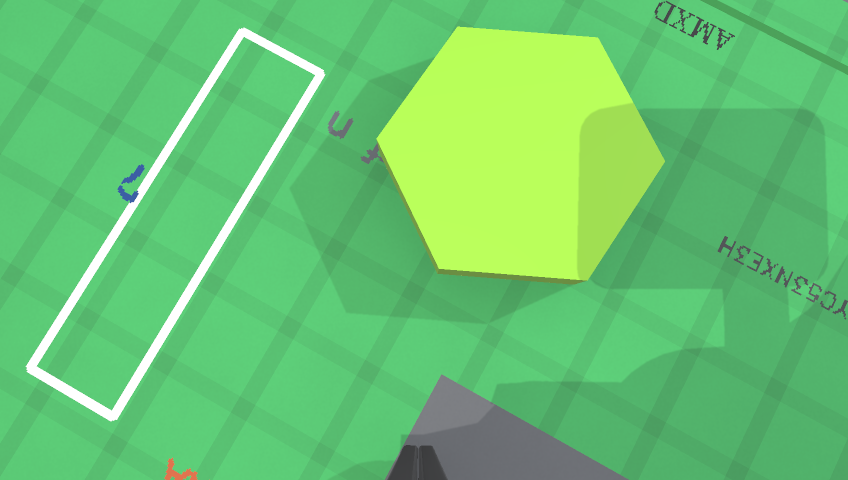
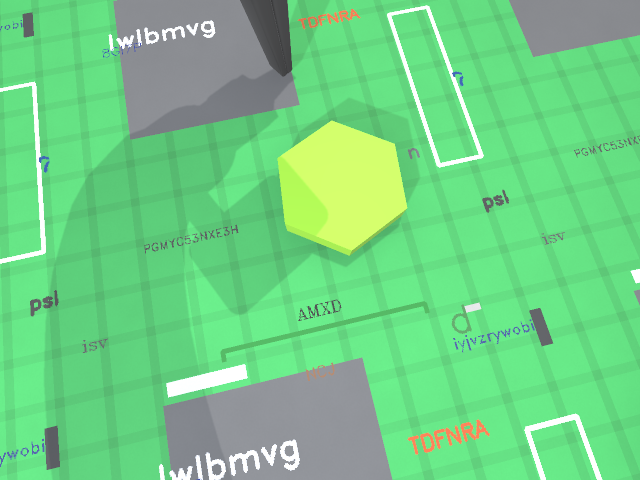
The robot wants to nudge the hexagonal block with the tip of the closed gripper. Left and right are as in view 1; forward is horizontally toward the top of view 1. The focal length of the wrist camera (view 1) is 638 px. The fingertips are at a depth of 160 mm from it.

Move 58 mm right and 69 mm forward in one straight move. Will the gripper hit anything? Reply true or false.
true

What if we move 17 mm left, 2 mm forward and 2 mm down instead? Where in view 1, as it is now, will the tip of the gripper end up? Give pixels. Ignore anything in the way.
(350, 459)

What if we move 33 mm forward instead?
(418, 336)
